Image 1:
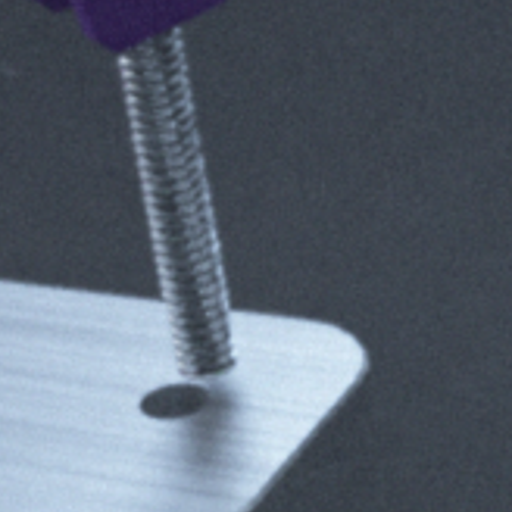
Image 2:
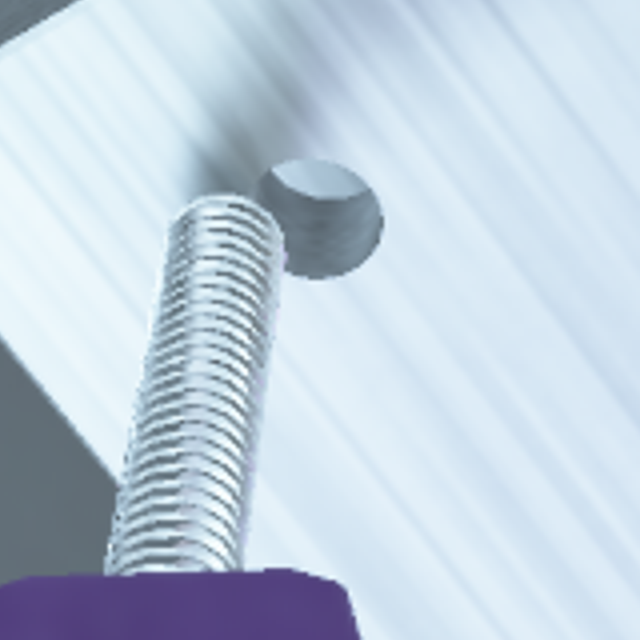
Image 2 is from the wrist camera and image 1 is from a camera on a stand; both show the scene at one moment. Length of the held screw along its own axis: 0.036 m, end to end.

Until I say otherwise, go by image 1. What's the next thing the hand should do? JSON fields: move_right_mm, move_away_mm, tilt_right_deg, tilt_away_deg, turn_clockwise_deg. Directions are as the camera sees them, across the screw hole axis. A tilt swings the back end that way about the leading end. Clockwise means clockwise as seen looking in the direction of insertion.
{"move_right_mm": -3.0, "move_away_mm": -1.6, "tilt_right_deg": 1, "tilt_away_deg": 1, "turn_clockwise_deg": 0}
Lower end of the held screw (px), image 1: (207, 366)
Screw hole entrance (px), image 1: (174, 401)
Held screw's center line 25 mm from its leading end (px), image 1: (155, 80)
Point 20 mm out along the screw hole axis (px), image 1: (137, 172)
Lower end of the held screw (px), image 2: (225, 243)
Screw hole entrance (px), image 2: (313, 219)
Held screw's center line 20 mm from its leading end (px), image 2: (180, 528)
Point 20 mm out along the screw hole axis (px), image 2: (264, 500)
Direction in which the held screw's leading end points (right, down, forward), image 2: [0.12, -0.44, 0.89]
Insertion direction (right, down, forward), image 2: [0.15, -0.44, 0.88]
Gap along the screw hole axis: 2 mm
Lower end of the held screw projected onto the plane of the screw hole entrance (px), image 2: (229, 222)
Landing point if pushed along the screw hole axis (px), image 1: (210, 384)
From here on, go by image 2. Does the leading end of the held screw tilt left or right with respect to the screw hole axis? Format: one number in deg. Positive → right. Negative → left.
-1.5
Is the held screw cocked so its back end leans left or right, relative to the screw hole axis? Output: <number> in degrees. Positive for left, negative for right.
-1.5
